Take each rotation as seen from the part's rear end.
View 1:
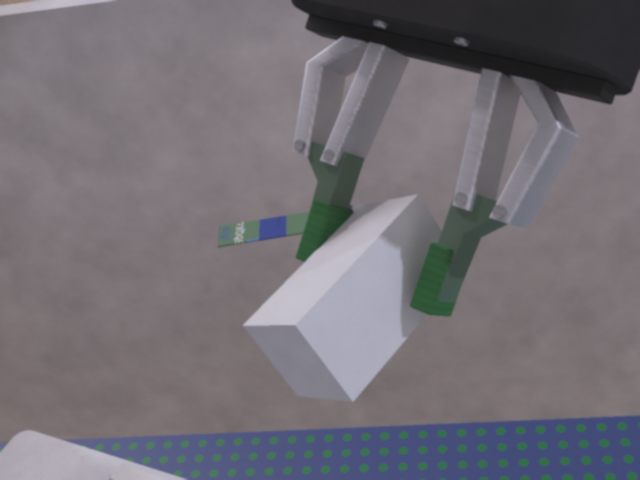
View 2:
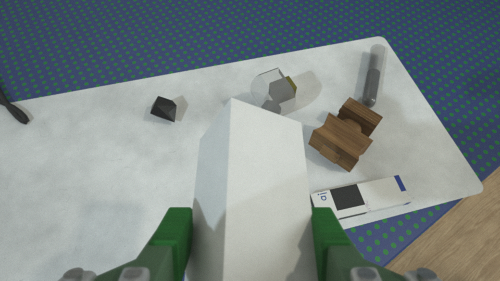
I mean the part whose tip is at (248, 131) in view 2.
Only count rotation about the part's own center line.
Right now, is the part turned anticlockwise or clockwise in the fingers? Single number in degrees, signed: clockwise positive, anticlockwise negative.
28.9

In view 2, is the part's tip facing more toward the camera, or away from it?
Away
